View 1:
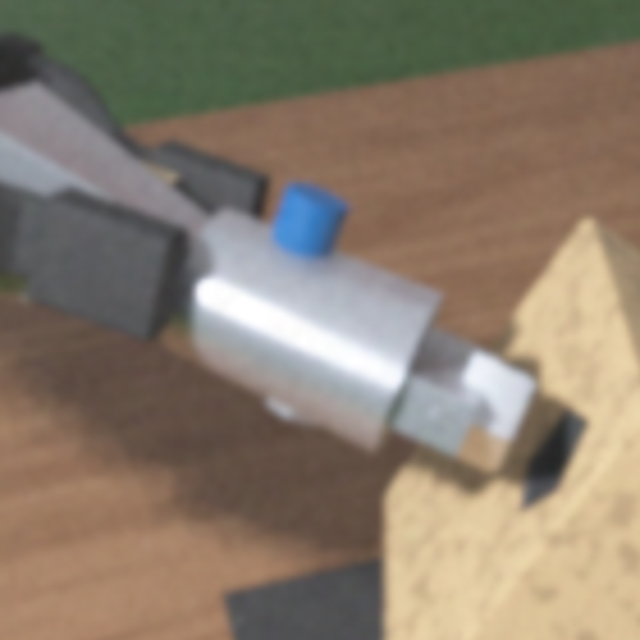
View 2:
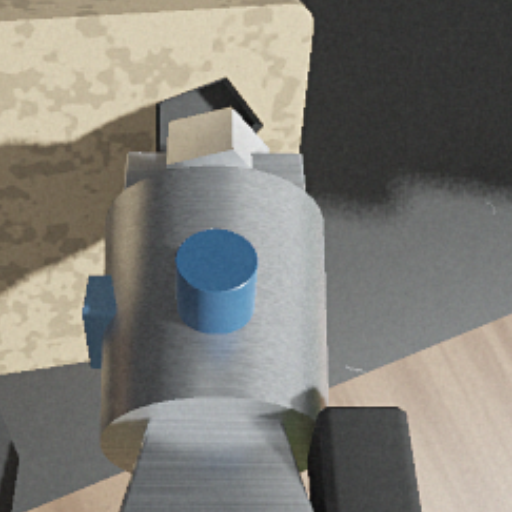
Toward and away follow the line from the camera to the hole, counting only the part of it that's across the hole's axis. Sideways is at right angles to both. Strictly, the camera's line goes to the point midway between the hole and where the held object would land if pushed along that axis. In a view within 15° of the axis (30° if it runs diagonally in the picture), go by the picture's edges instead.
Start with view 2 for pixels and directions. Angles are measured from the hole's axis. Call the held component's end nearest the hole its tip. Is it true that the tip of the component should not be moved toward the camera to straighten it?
Yes

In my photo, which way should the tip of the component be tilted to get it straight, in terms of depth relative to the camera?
Away from the camera

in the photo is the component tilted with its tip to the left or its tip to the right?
right

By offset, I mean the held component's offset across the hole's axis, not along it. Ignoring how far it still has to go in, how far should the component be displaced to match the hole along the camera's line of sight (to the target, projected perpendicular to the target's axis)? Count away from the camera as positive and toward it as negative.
+2 mm

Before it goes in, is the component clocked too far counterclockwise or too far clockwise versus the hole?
counterclockwise

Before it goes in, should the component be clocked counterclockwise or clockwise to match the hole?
clockwise

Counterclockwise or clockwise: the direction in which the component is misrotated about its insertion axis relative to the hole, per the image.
counterclockwise
